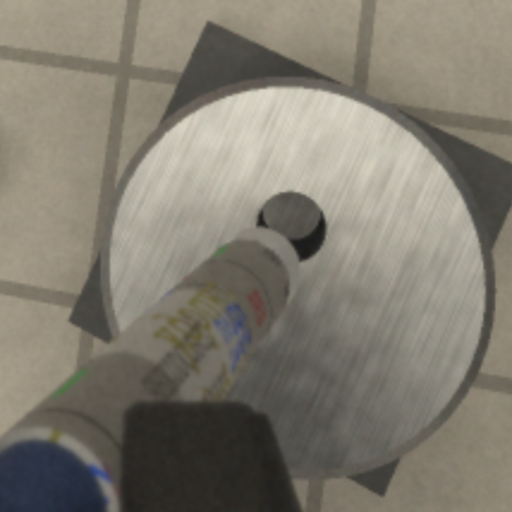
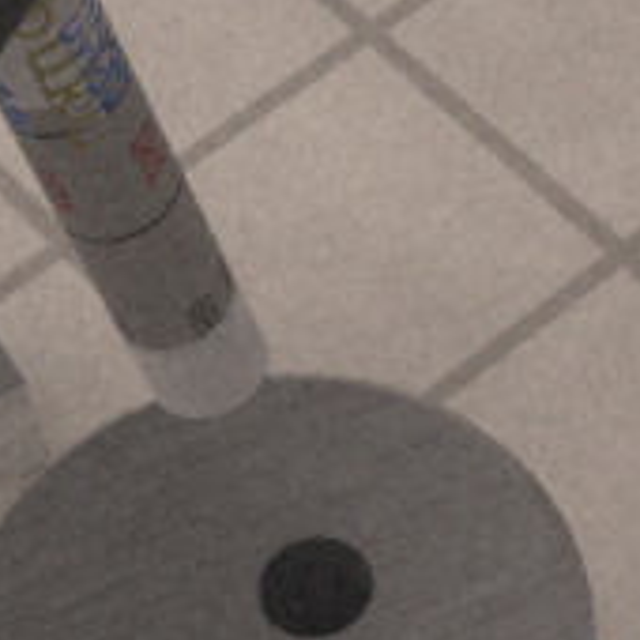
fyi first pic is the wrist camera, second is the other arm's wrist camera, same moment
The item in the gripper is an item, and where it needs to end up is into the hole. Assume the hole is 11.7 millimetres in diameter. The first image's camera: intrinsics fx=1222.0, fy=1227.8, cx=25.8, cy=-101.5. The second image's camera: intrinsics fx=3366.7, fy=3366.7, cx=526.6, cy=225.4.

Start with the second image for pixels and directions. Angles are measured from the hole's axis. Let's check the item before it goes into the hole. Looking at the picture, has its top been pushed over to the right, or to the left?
Left

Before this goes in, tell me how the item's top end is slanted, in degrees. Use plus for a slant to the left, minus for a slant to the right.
+8°

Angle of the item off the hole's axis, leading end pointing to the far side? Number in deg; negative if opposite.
-4

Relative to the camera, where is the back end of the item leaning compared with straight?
Away from the camera
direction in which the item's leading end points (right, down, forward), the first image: [0.34, 0.10, 0.93]
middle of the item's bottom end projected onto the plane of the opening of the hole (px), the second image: (265, 583)
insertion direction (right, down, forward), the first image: [0.21, 0.18, 0.96]
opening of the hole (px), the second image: (315, 587)
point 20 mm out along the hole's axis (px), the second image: (290, 479)
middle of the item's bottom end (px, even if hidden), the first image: (261, 266)
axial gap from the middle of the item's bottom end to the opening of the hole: 37.3 mm
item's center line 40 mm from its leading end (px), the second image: (68, 92)
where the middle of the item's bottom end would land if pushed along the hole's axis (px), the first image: (266, 242)
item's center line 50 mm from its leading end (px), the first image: (181, 356)
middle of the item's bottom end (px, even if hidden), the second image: (212, 373)
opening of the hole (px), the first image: (291, 226)

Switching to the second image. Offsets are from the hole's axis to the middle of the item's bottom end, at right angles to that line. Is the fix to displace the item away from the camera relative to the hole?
No

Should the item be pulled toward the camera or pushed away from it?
pulled
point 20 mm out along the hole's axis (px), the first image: (291, 236)

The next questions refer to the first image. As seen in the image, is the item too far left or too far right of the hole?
Too far left
